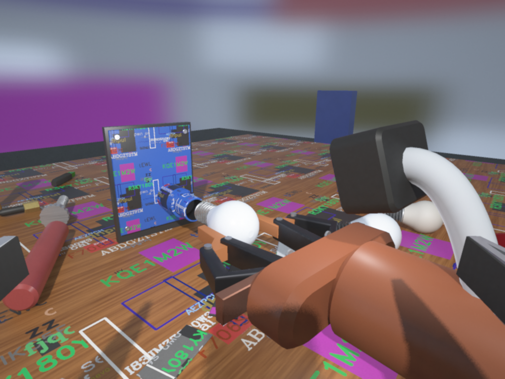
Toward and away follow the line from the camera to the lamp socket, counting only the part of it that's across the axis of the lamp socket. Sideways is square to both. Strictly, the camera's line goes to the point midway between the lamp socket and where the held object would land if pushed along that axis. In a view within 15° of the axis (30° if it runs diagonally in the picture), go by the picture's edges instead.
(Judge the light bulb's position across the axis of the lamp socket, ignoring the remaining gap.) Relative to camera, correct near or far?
Far

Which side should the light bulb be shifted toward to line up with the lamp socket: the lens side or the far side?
the far side

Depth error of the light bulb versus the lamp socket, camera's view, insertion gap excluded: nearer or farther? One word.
nearer

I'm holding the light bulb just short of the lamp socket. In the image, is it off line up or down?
up

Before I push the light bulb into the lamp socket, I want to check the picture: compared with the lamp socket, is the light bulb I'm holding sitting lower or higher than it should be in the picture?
higher

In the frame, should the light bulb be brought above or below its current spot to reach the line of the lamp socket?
Below

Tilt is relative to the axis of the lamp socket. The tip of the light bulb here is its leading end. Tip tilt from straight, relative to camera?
2° toward the camera.

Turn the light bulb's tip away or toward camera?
away
